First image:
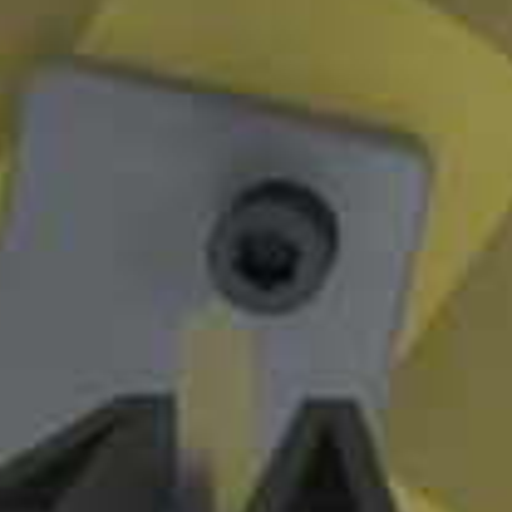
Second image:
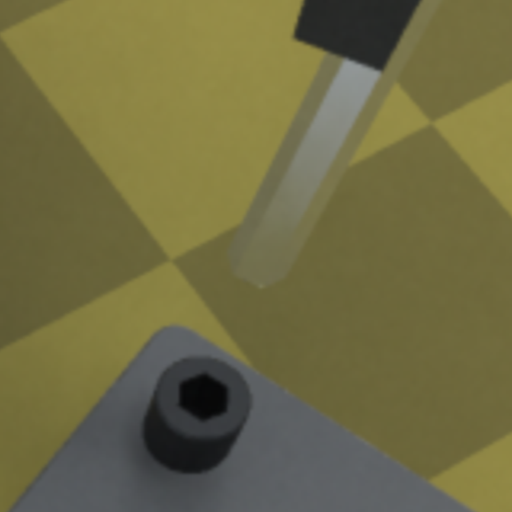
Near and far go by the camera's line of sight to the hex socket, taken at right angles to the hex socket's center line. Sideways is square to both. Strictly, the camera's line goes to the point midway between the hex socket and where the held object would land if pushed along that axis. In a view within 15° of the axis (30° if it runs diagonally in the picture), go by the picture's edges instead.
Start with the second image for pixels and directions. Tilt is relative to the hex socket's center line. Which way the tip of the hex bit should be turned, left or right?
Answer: It should be turned to the right.
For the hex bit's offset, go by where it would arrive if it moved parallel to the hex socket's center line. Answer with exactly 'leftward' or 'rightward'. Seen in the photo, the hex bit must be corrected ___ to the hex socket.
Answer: rightward
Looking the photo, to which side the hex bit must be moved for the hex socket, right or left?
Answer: Right
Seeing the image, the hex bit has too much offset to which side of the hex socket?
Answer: The left
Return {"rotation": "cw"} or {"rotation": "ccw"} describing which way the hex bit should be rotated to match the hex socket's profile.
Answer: {"rotation": "cw"}
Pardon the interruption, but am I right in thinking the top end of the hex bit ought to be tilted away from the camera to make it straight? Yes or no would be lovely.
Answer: No
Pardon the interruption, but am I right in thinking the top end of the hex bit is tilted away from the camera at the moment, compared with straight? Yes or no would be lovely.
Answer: Yes
